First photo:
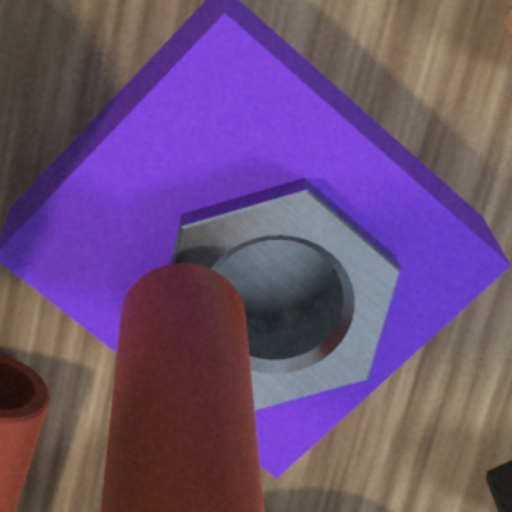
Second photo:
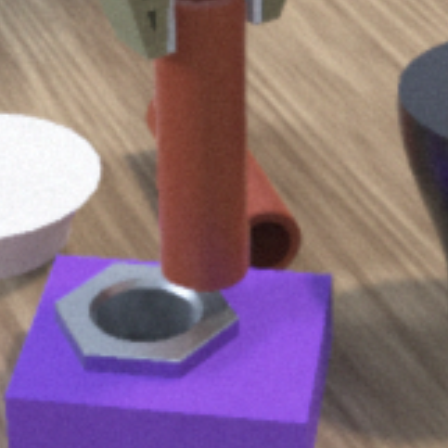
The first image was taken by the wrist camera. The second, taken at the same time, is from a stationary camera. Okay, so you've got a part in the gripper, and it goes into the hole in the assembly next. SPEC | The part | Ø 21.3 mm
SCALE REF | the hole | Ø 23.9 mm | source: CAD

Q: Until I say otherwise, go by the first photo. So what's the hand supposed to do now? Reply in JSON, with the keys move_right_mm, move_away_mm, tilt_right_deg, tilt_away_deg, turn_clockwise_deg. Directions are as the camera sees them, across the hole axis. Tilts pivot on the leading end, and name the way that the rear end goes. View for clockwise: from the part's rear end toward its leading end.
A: {"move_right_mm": 16.3, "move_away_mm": 2.4, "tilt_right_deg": 0, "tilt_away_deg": 0, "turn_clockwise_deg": 0}
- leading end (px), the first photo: (182, 319)
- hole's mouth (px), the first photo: (276, 305)
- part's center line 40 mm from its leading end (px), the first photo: (182, 471)
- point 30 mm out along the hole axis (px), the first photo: (292, 407)
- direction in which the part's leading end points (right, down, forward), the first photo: [0.00, -0.29, 0.96]
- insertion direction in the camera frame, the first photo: [0.00, -0.29, 0.96]
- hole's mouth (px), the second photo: (145, 309)
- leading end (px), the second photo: (204, 267)
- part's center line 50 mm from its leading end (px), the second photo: (200, 85)
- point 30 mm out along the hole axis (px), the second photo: (141, 202)
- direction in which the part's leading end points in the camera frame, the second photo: [0.06, 0.89, 0.45]
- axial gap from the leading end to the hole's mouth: 6.4 mm
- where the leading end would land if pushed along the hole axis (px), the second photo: (205, 289)
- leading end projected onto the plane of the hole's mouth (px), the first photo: (182, 300)
